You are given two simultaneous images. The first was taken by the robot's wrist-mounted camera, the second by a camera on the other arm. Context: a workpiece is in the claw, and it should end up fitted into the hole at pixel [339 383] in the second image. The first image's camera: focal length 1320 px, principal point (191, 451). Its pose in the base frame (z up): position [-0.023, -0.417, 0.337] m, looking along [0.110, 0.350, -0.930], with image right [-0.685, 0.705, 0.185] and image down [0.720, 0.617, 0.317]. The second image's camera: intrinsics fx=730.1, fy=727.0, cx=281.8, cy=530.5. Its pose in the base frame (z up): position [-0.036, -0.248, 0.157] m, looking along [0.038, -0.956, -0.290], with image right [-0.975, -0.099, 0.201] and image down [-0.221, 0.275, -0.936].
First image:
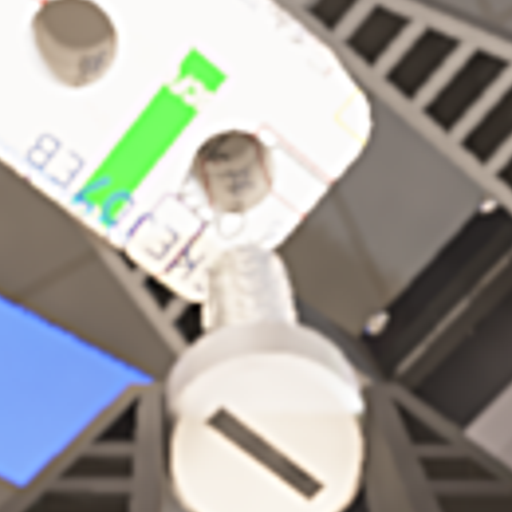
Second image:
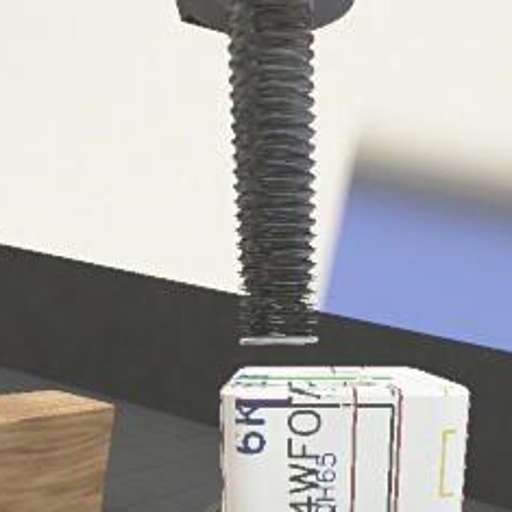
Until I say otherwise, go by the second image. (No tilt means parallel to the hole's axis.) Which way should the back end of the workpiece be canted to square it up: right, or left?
It should be canted right.
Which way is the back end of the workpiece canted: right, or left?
It's canted left.
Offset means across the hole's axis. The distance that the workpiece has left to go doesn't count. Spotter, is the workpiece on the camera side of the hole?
Yes
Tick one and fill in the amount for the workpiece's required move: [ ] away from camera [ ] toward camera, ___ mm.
Away from camera, 10.5 mm
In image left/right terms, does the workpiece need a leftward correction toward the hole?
No
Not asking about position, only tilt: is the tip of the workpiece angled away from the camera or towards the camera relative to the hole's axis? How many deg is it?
towards, 1°
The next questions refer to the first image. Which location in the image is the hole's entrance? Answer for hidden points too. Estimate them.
(232, 172)
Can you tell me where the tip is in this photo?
(244, 279)
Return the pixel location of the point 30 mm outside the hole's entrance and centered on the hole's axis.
(249, 236)
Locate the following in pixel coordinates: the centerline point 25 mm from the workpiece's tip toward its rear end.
(253, 346)
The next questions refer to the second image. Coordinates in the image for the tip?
(278, 343)
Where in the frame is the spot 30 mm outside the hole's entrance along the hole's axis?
(343, 185)
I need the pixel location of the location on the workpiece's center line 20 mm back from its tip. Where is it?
(275, 199)
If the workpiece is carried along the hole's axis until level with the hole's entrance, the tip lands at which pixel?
(278, 388)
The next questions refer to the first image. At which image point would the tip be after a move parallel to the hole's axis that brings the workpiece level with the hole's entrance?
(241, 264)
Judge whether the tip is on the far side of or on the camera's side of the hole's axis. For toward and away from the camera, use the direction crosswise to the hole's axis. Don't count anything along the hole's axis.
far side
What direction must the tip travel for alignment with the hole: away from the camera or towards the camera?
towards
